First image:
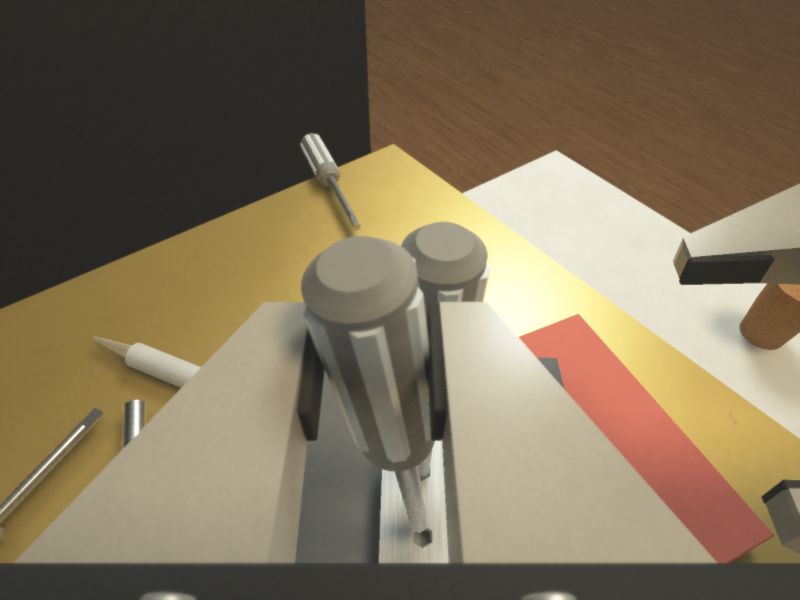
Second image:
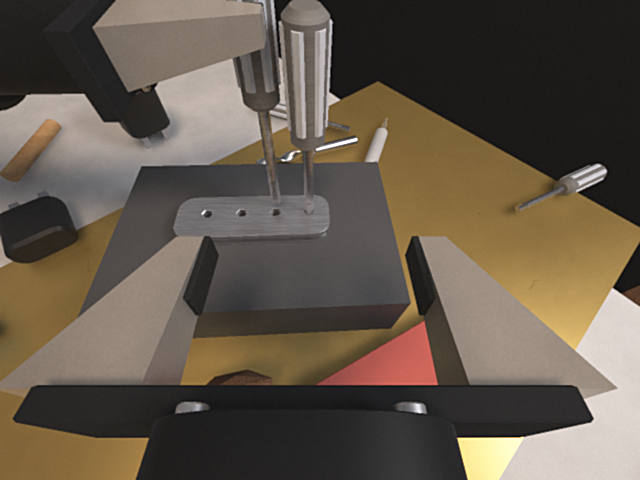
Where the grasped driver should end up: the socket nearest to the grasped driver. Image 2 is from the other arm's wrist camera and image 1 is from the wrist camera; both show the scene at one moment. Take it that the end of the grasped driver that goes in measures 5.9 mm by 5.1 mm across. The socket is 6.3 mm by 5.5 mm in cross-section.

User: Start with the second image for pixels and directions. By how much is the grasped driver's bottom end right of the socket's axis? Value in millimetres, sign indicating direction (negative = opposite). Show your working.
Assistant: Lower end at [276, 201], socket at [275, 211]
Gap along the axis ≈ 8.4 mm
Pushed straight in, it lands at [277, 210]
Its miss has a component of 2.4 px right
Scale that way ≈ 1.53 px/mm
Offset = 2.4 / 1.53 = 1.6 mm
Final answer: +1.6
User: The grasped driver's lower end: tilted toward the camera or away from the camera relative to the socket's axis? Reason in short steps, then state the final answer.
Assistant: Lower end at [276, 201]
50 mm back along its center line: [265, 127]
If it were straight, that would be at [265, 134]
The difference has a component of 7.2 px away from the camera
At about 1.26 px/mm, that's 7.2 / 1.26 = 5.7 mm
Its top leans asin(5.7 / 50) = 7° that way, so its lower end points toward the camera
Final answer: Toward
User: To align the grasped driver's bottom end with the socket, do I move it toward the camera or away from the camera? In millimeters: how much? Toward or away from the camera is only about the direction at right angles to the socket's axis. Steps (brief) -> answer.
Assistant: The second image: lower end at [276, 201], socket at [275, 211]
The first image: lower end at [419, 523], socket at [422, 536]
Let g be the gap along the axis, d the offset away from the second image's camera, and s the offset to the right in the second image
s ≈ 1.5 mm
In the second image it looks 6.1 mm out along the axis: 0.64 g + 0.77 d = 6.1
In the first image it looks -1.5 mm across the axis (right is positive): -0.95 d - 0.32 s = -1.5
Solving: g = 8.2 mm, d = 1.1 mm
Final answer: Toward, 1.1 mm
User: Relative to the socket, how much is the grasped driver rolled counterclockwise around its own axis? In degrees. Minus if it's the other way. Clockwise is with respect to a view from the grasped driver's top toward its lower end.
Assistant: +1
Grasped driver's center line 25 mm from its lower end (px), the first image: [412, 495]
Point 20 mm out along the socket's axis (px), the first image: [425, 516]
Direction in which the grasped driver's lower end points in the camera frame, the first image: [0.12, 0.64, 0.76]
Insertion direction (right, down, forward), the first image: [0.00, 0.65, 0.76]
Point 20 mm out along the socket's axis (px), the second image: [271, 190]
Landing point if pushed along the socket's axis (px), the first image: [418, 531]
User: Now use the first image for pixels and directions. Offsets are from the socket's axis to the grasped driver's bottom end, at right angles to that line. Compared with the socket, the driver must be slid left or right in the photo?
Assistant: Right
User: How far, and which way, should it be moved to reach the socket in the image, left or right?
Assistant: 1.5 mm right
